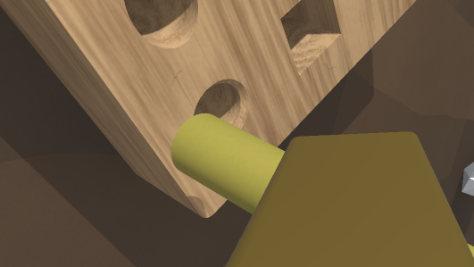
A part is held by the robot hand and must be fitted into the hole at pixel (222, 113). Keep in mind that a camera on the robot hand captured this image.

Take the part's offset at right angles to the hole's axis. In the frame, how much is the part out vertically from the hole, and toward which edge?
6.9 mm, toward the bottom edge
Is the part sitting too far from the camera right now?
No
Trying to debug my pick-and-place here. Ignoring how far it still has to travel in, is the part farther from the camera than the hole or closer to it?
Closer
